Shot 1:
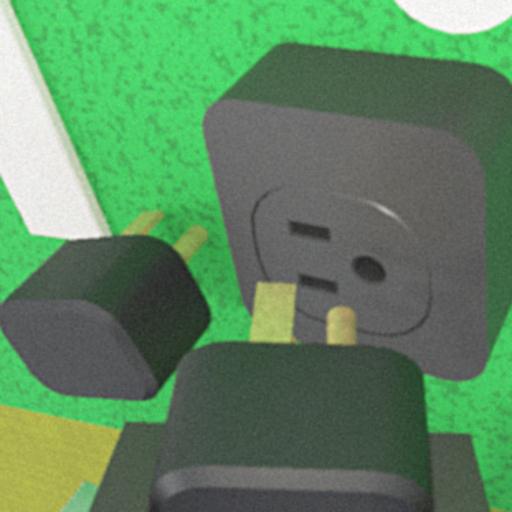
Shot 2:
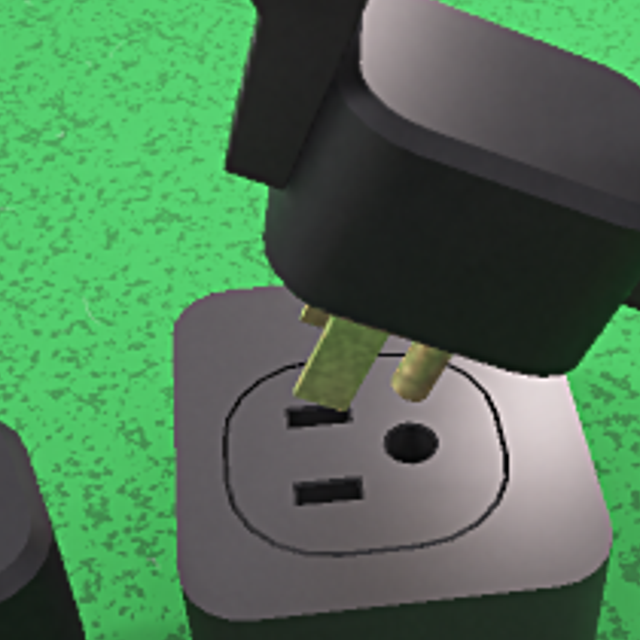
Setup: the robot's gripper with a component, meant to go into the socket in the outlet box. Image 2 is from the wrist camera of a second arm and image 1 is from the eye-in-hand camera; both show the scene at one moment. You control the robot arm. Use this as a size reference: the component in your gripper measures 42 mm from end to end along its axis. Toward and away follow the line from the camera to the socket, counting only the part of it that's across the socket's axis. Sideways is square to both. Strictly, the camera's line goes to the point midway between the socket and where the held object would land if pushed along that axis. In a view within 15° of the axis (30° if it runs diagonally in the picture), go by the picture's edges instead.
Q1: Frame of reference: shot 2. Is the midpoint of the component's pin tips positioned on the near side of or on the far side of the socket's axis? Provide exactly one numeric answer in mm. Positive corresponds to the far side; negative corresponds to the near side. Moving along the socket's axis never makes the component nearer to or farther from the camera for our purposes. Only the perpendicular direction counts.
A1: -0.2

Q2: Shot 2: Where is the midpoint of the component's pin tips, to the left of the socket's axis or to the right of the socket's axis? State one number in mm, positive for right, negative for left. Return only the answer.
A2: 0.1

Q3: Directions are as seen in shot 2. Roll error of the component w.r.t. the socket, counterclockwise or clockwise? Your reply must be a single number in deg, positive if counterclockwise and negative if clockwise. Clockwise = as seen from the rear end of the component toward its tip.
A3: -8.4

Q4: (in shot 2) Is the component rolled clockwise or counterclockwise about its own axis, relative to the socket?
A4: Clockwise

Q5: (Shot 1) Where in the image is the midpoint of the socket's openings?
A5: [339, 264]

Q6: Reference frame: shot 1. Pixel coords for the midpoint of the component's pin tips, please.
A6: [307, 313]

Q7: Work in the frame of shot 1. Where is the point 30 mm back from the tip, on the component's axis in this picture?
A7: [296, 463]

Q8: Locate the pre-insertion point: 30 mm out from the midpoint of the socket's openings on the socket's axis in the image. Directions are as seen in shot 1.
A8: [259, 383]

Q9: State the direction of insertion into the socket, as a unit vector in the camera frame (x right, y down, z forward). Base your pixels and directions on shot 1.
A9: [0.41, -0.58, 0.71]

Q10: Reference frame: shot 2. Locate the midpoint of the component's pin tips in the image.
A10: [362, 375]

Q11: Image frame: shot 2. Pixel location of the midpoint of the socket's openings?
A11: [364, 447]

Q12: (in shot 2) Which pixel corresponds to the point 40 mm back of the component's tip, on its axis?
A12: [512, 109]

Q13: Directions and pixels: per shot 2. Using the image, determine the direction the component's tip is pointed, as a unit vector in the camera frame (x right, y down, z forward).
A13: [-0.37, 0.66, 0.66]

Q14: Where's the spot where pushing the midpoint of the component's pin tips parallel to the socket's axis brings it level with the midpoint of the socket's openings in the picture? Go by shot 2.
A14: [365, 448]

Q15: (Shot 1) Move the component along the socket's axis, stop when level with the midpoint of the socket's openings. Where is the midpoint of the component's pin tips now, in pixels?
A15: [339, 265]
